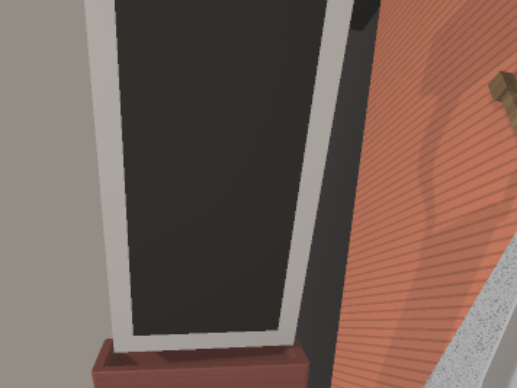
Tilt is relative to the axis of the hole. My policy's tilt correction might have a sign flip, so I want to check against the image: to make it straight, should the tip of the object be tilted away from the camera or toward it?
The tip should be tilted toward the camera.

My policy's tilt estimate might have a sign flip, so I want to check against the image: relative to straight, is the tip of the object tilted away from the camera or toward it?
The tip is tilted away from the camera.

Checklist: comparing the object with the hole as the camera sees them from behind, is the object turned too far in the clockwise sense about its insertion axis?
No

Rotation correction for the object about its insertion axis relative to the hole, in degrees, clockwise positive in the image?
+6.9

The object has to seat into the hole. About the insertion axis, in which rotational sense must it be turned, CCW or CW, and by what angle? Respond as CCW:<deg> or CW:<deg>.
CW:6.9

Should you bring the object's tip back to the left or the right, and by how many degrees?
The right, 3.9°

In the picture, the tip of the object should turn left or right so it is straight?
right

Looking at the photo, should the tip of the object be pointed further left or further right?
It should be pointed further right.

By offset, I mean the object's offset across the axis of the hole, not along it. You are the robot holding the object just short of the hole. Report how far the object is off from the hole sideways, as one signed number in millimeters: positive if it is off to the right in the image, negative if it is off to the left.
+1.3 mm

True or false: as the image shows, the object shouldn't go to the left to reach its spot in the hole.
False

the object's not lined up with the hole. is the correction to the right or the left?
to the left
